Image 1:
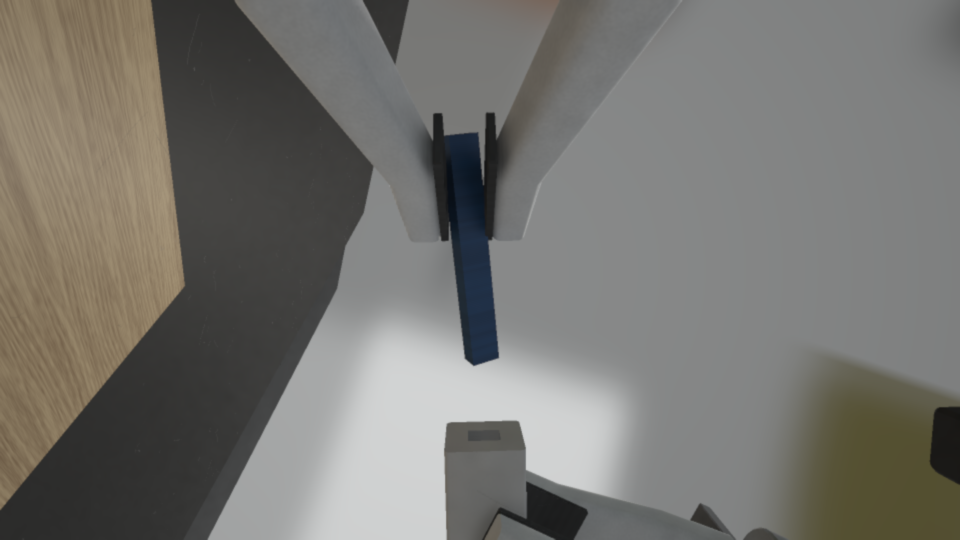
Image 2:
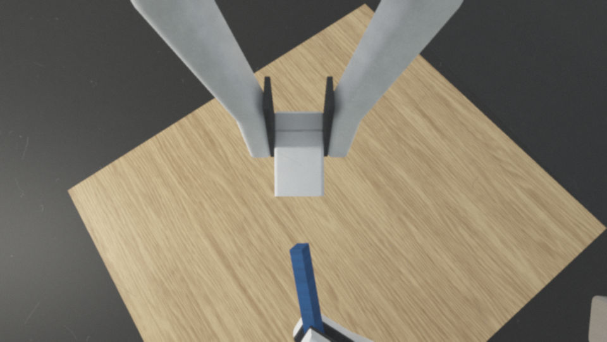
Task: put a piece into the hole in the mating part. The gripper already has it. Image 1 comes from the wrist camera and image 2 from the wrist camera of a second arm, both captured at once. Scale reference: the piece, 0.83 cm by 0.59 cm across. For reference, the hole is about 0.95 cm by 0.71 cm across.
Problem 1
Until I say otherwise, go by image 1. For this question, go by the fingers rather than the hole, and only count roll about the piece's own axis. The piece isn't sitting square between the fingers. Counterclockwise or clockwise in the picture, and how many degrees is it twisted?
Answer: Counterclockwise, 25°
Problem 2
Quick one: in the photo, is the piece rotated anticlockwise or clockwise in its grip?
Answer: It's rotated anticlockwise in its grip.
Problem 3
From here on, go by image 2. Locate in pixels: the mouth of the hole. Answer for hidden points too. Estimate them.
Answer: [299, 194]
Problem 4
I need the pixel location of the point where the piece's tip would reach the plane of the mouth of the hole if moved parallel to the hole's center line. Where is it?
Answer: [298, 194]
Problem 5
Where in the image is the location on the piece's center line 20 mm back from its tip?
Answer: [306, 289]
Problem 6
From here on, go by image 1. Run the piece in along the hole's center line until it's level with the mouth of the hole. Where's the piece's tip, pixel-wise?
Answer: [483, 435]
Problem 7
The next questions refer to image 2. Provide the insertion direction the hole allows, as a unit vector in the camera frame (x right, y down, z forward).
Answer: [-0.01, -1.00, -0.01]
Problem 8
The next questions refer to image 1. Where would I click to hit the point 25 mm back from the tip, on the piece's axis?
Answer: [473, 276]
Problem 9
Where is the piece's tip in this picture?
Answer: [481, 358]
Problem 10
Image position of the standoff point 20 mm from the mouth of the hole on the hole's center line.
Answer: [482, 369]
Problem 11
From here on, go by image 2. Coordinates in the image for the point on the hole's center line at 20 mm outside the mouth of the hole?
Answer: [299, 239]
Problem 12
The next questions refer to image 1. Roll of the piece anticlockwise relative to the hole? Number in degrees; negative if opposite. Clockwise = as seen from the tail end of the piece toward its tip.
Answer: 25
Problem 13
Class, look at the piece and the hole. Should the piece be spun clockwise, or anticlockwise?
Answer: clockwise
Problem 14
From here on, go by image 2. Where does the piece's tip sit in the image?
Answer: [299, 246]
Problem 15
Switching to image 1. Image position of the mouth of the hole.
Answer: [483, 435]
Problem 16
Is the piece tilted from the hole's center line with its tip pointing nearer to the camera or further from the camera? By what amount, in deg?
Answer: Further, 10°
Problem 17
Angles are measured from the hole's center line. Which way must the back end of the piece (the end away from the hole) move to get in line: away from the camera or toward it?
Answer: Away from the camera
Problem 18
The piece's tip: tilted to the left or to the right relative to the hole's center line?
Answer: Right
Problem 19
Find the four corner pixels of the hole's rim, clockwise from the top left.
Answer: [467, 430], [499, 429], [500, 440], [467, 441]
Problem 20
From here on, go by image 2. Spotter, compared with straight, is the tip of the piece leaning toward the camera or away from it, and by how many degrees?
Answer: Toward the camera, 5°
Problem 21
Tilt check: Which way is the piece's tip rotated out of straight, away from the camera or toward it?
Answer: The tip is rotated 5° toward the camera.
